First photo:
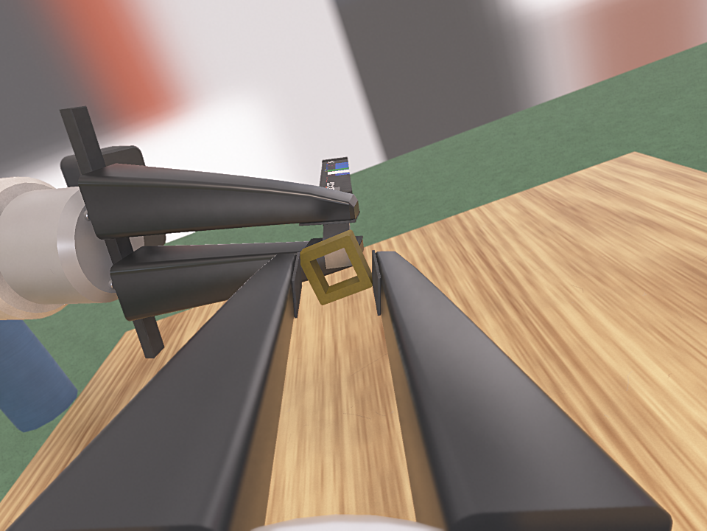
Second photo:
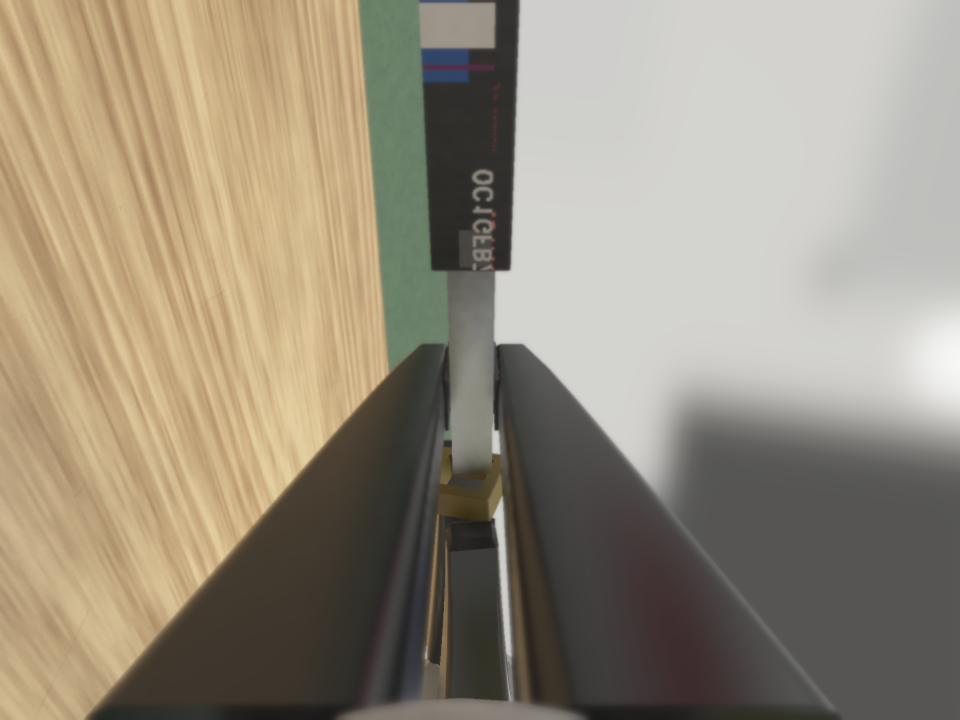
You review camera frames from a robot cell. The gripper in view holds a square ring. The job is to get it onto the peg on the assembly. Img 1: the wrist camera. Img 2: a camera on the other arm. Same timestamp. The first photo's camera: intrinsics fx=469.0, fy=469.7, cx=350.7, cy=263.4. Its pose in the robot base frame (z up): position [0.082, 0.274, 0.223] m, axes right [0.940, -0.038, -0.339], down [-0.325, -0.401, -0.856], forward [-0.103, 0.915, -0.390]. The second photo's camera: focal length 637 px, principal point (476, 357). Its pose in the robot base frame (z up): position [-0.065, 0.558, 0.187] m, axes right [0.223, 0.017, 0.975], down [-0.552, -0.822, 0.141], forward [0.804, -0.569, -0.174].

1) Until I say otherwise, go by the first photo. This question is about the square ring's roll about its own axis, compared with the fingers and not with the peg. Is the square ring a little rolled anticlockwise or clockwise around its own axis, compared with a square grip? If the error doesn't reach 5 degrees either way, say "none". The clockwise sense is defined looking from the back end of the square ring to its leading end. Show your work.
Across its leading end, its midline runs from (326, 239) to (349, 288)
Square in the fingers, that would run from (337, 237) to (338, 290)
So it's rolled about 23° anticlockwise
So: anticlockwise
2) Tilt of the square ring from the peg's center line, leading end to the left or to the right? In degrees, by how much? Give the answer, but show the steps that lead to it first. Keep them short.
Leading end at (337, 264)
10 mm back along its center line: (333, 273)
If it were straight, that would be at (338, 275)
The difference has a component of 4.4 px to the left
At about 2.87 px/mm, that's 4.4 / 2.87 = 1.5 mm
Its back end leans asin(1.5 / 10) = 9° that way, so its leading end points to the right
So: 9 degrees right
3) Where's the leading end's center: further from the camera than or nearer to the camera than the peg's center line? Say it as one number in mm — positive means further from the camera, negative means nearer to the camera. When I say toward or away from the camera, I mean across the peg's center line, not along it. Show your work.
The first photo: leading end at (337, 264), peg at (338, 254)
The second photo: leading end at (463, 471), peg at (472, 460)
Let g be the gap along the axis, d the offset away from the first photo's camera, and s the offset to the right in the first photo
s ≈ -0.2 mm
In the first photo it looks 3.5 mm out along the axis: 0.37 g + 0.93 d = 3.5
In the second photo it looks 2.9 mm out along the axis: 0.72 g + 0.07 d - 0.69 s = 2.9
Solving: g = 3.6 mm, d = 2.3 mm
So: 2.3
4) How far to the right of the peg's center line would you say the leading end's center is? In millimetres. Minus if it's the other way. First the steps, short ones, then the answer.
Leading end at (337, 264), peg at (338, 254)
Gap along the axis ≈ 3.5 mm
Pushed straight on, it lands at (337, 260)
Its miss has a component of 0.6 px to the left
Scale that way ≈ 2.68 px/mm
Offset = 0.6 / 2.68 = 0.2 mm
So: -0.2
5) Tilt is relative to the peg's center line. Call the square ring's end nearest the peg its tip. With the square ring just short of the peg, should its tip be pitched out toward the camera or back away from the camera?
Out toward the camera
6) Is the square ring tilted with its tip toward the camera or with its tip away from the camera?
It's tilted 3° with its tip away from the camera.
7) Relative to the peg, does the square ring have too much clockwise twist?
No.
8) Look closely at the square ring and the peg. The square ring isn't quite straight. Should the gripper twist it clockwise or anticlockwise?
clockwise
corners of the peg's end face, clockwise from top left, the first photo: (322, 243), (350, 239), (353, 265), (326, 269)
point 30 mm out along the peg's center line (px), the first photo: (339, 289)
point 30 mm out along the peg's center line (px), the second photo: (472, 533)
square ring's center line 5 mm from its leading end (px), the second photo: (465, 485)
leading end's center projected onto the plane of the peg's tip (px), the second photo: (463, 461)
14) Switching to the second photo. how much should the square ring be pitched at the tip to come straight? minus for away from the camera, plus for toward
+8°
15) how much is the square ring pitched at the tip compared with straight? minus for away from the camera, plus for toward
-8°
